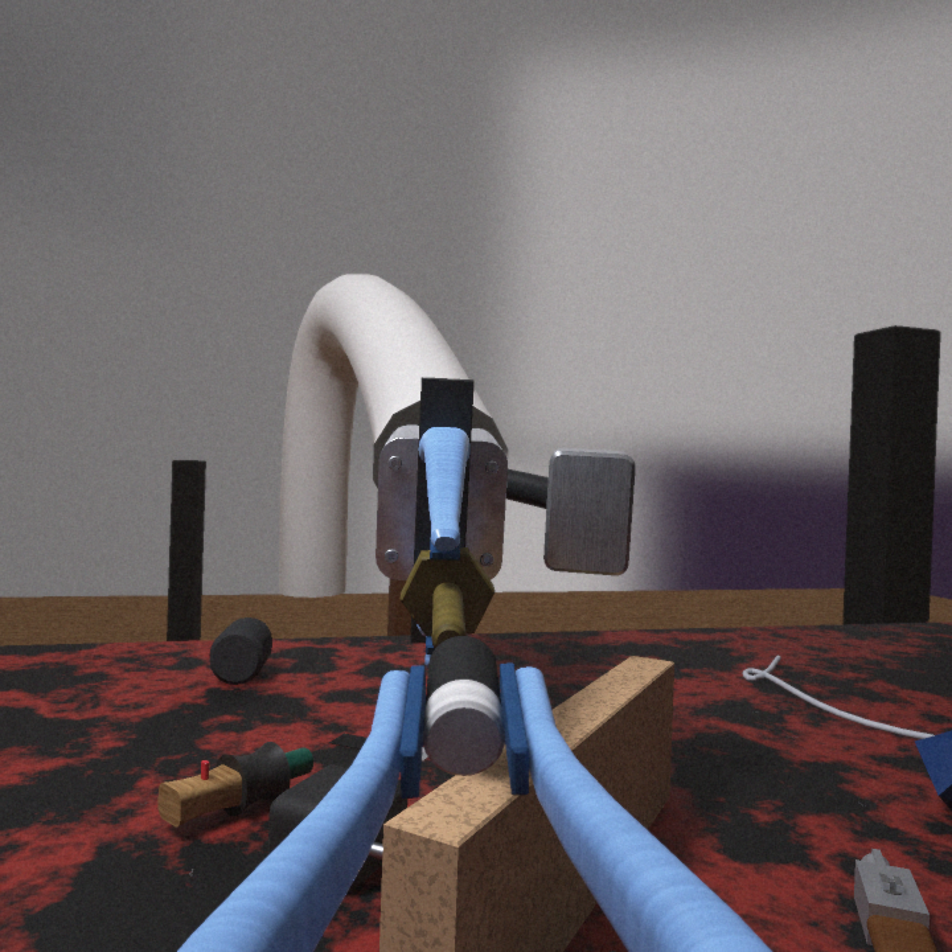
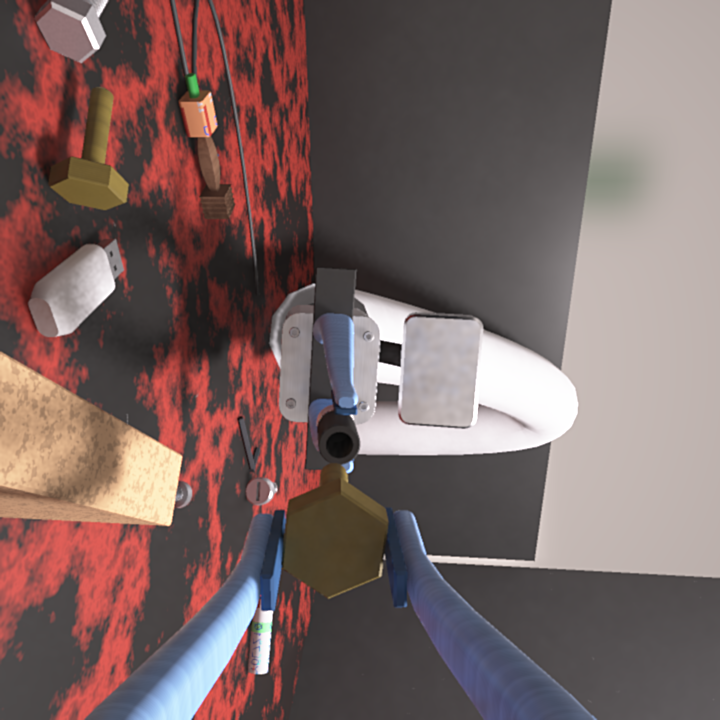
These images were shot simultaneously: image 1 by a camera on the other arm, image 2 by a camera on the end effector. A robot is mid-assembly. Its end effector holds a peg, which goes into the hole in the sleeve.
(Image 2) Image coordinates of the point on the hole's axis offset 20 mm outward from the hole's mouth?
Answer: (344, 470)

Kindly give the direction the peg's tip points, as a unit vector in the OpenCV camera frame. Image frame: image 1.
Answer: [0.05, 0.15, -0.99]

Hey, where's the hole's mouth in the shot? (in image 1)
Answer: (462, 667)

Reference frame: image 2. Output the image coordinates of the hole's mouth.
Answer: (339, 445)

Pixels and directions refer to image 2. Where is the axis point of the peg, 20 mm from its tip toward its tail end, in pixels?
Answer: (334, 509)

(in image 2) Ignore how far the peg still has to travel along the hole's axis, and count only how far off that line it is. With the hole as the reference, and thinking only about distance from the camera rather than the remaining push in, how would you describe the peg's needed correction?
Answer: Closer to the camera

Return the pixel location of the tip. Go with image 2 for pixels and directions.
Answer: (333, 474)

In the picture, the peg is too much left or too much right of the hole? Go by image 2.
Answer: Too much left

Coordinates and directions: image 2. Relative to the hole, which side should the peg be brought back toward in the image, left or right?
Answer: Right

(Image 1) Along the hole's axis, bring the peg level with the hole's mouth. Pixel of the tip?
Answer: (448, 679)

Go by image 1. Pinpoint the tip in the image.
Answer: (449, 641)

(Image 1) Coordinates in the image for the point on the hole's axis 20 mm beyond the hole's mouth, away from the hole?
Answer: (461, 623)

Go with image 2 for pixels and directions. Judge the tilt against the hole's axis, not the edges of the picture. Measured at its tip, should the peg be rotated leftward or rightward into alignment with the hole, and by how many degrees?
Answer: Leftward, 3°

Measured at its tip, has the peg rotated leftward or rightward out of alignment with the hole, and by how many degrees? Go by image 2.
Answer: Rightward, 3°

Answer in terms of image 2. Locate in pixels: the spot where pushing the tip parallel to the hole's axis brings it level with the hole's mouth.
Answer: (330, 453)

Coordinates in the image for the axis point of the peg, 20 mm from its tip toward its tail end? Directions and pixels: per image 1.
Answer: (448, 608)
